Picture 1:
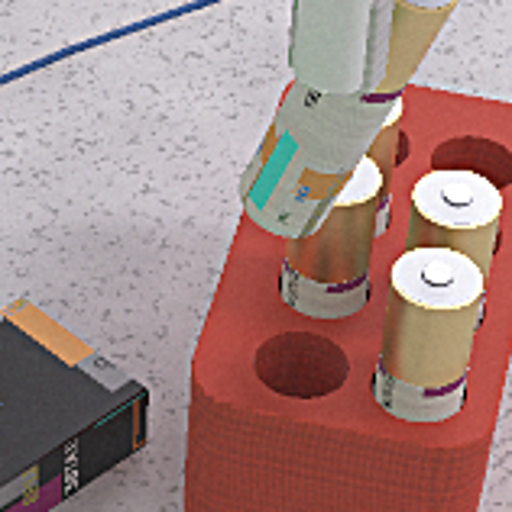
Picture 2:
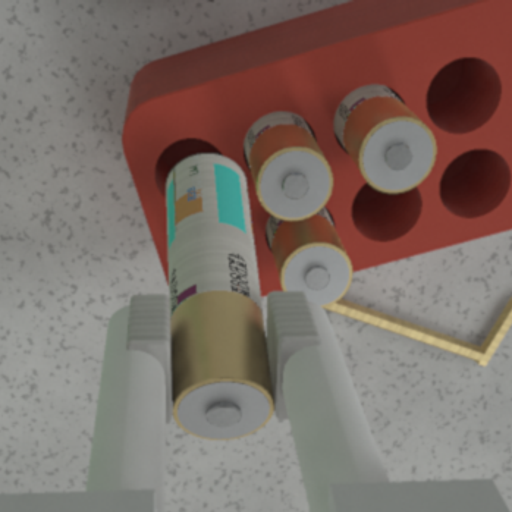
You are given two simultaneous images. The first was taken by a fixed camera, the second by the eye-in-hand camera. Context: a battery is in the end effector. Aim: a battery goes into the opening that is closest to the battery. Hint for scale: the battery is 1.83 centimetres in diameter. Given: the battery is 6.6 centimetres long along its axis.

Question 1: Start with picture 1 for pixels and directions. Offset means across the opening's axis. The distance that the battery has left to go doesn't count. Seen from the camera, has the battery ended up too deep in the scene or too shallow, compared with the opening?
Too deep
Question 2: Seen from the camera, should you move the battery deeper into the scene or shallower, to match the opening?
Shallower
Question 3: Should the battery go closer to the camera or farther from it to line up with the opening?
Closer
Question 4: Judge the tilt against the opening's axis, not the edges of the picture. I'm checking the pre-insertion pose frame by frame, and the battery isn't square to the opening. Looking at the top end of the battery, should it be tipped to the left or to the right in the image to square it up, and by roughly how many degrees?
To the left, about 18°
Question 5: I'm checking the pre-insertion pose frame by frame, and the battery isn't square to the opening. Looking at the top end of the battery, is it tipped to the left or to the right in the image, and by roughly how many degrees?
To the right, about 18°
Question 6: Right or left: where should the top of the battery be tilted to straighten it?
left
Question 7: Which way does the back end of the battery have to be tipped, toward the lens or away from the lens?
Away from the lens
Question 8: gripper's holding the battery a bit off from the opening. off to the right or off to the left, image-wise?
to the left
